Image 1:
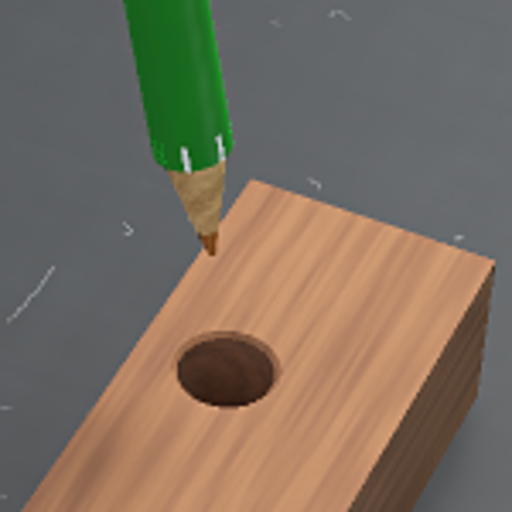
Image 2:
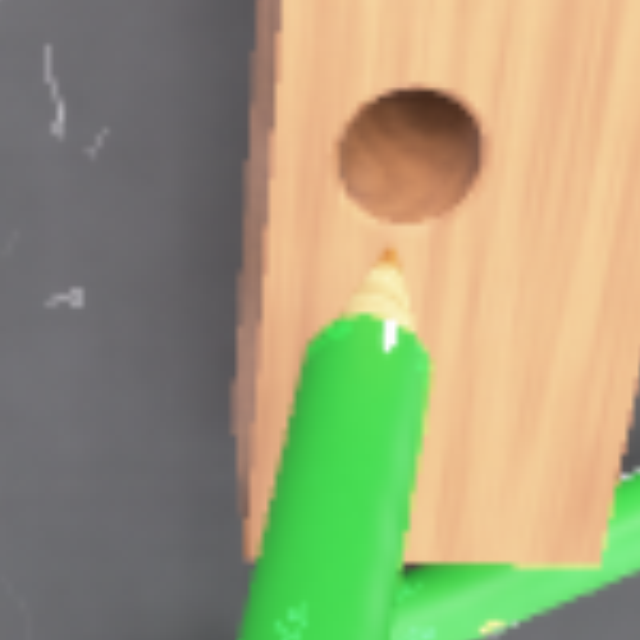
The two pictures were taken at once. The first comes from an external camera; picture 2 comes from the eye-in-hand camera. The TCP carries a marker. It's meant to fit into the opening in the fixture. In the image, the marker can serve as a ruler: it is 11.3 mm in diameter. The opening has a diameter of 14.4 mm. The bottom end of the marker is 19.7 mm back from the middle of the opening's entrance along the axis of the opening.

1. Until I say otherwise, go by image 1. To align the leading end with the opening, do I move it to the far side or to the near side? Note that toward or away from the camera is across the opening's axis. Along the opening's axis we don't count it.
Near side

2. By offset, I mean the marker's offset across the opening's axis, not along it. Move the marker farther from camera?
No

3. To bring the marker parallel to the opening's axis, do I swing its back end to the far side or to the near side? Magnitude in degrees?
Near side, 3 deg

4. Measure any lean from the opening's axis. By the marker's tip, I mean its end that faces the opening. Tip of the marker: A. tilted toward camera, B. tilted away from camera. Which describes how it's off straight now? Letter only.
A

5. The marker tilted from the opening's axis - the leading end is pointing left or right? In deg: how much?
Right, 11 deg

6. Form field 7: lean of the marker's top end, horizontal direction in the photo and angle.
Left, 11°
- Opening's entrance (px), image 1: [226, 368]
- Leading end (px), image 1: [212, 253]
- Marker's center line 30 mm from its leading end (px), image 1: [181, 85]
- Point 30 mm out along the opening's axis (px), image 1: [236, 215]
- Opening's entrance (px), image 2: [411, 161]
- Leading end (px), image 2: [390, 252]
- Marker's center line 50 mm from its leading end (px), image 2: [323, 597]
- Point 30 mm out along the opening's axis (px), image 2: [444, 332]
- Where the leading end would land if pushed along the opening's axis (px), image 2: [372, 144]
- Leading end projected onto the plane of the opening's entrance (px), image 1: [205, 352]

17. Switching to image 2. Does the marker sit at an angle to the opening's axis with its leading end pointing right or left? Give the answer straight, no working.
Right

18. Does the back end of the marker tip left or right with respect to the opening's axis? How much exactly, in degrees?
Left, 11 deg
